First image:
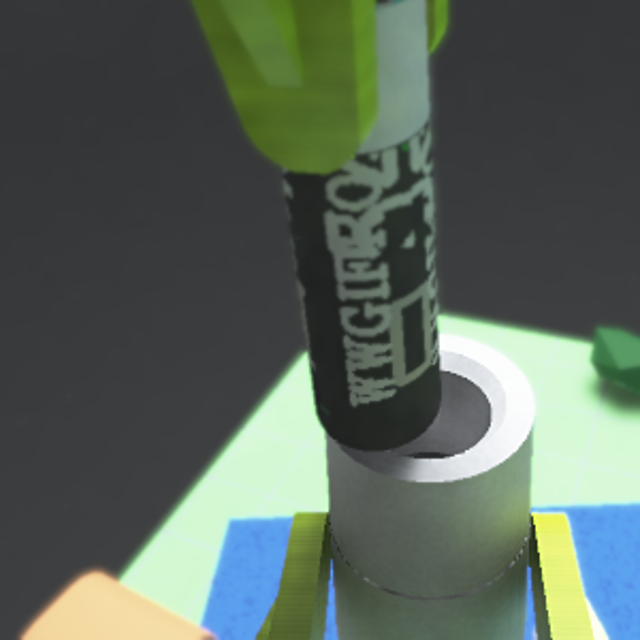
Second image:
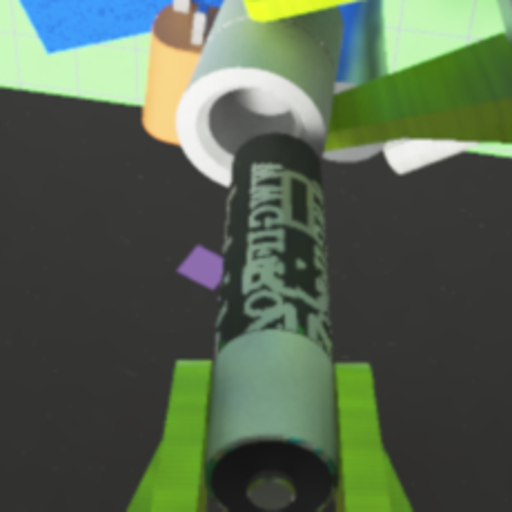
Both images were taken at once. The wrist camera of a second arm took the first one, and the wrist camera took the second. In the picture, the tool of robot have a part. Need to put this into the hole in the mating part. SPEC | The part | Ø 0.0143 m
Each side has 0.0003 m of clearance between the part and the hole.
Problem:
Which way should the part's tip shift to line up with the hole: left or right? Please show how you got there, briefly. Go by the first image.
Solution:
Leading end at (378, 398), hole at (428, 399)
Gap along the axis ≈ 2.6 mm
Pushed straight in, it lands at (378, 417)
Its miss has a component of 49.9 px left
Scale that way ≈ 8.7 px/mm
Offset = 49.9 / 8.7 = 5.7 mm
Final answer: Right
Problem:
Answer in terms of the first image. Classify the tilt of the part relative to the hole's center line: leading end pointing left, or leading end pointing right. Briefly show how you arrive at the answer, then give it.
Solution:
Leading end at (378, 398)
30 mm back along its center line: (358, 175)
If it were straight, that would be at (370, 153)
The difference has a component of 10.9 px left
At about 10.15 px/mm, that's 10.9 / 10.15 = 1.1 mm
Its back end leans asin(1.1 / 30) = 2° that way, so its leading end points right
Final answer: Right
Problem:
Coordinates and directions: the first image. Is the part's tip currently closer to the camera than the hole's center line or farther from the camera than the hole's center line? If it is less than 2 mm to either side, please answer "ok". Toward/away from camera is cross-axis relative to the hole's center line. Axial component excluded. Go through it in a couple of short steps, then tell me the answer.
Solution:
The first image: leading end at (378, 398), hole at (428, 399)
The second image: leading end at (276, 167), hole at (250, 132)
Let g be the gap along the axis, d the offset away from the first image's camera, and s the offset to the right in the first image
s ≈ -5.7 mm
In the first image it looks 0.0 mm out along the axis: 0.76 g + 0.64 d + 0.02 s = 0.0
In the second image it looks 5.5 mm across the axis (right is positive): -0.82 d - 0.57 s = 5.5
Solving: g = 2.5 mm, d = -2.7 mm
Final answer: Closer
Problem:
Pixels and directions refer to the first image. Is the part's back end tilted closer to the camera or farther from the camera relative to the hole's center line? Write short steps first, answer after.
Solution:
If it were straight, the part would be seen about 50° from end-on
It's seen about 42° from end-on
Its back end leans 50 - 42 = 8° closer to the camera, so its leading end points farther from the camera
Final answer: Closer
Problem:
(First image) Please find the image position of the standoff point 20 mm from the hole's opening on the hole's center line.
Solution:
(426, 247)
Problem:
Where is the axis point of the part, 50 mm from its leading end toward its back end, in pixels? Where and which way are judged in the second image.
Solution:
(271, 483)
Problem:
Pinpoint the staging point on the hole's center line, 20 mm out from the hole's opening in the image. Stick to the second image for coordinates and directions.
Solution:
(223, 223)
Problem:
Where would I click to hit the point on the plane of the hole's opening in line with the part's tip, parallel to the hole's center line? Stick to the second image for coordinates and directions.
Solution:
(278, 157)
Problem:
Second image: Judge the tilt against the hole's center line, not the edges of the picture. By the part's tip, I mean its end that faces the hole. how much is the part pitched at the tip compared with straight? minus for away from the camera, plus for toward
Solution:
-3°
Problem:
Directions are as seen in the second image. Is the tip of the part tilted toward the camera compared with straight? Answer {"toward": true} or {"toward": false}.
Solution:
{"toward": false}
